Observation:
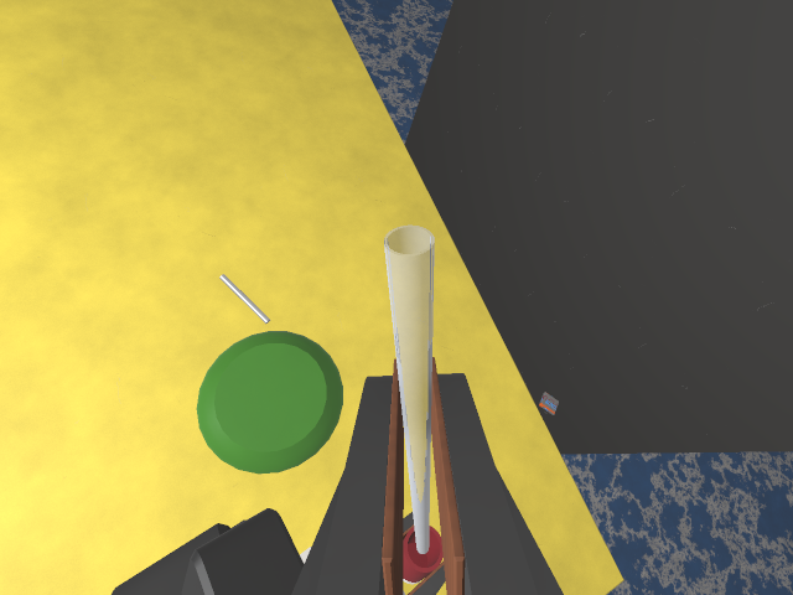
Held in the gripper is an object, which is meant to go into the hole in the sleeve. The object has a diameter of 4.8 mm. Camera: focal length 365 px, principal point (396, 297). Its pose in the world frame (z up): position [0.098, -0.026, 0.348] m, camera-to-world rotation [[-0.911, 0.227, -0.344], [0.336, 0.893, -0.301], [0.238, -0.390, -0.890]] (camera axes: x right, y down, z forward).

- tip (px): (422, 546)
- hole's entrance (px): (423, 547)
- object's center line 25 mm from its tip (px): (422, 531)
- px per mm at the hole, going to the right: 2.5
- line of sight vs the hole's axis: 13°
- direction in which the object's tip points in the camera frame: [0.06, 0.69, 0.72]
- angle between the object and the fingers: 64°
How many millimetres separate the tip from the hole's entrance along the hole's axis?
Hard to tell when looking along the axis: roughly 0 to 17 mm. A side view would settle it.
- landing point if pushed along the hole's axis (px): (421, 547)
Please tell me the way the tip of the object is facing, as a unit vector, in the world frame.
[-0.15, 0.42, -0.90]
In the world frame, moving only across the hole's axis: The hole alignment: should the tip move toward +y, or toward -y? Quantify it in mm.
0.2 mm +y
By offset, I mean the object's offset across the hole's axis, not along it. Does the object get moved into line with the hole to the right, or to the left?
right
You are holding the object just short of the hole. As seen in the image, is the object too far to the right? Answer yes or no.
No
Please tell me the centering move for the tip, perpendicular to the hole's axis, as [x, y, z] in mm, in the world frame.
[-0.8, 0.2, 0.1]
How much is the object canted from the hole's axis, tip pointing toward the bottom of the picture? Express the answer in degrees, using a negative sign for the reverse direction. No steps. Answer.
0
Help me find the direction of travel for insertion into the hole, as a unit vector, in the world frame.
[0.00, 0.36, -0.93]
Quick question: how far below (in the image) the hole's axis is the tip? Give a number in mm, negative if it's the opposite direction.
0.1
